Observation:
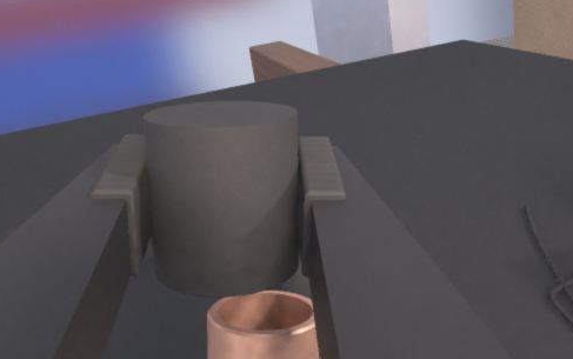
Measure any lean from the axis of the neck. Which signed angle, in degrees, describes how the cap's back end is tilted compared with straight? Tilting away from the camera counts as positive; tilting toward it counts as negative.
-5°
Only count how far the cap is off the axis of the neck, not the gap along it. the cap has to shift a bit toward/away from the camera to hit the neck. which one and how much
toward, 2 mm
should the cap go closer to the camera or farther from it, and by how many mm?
closer to the camera, 2 mm
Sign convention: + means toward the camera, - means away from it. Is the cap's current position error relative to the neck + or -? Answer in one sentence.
The error is -.
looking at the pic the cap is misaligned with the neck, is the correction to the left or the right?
to the right
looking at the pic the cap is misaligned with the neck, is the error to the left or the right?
to the left
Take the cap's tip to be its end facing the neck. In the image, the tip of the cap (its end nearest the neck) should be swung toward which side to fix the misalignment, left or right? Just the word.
left
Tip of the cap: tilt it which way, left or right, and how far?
2° to the left
